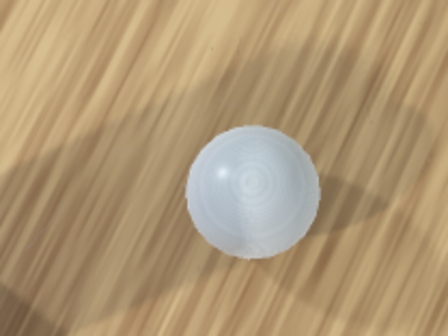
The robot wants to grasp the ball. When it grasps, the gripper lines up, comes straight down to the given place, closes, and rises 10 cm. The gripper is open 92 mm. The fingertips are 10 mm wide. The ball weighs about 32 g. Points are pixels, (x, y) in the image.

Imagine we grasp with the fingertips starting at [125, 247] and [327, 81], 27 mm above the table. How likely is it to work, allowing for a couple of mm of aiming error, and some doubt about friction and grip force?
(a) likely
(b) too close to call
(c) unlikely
b
